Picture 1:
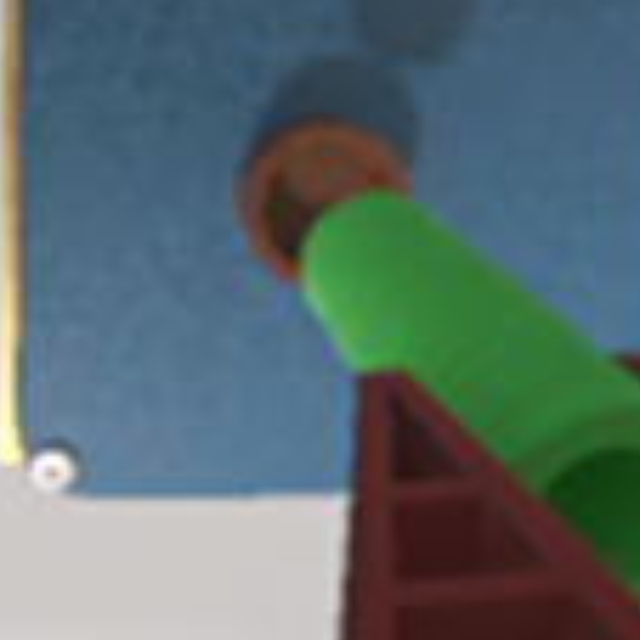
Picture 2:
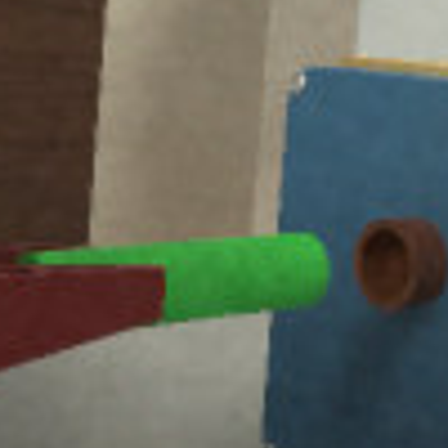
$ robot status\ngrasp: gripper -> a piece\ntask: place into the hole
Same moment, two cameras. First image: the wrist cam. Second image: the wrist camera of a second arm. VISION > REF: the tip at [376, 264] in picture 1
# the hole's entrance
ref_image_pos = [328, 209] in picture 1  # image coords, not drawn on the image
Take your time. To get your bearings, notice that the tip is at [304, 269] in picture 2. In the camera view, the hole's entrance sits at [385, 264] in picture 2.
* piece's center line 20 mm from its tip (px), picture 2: [234, 276]
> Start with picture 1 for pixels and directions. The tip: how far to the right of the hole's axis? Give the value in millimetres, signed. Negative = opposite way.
0.5
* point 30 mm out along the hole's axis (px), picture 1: [380, 268]
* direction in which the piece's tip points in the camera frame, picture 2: [0.69, 0.05, 0.72]
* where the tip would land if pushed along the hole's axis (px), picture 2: [383, 261]
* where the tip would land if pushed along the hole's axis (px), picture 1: [332, 215]
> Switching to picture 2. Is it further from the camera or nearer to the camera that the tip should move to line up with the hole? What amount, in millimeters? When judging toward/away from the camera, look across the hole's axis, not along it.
0.3 mm nearer
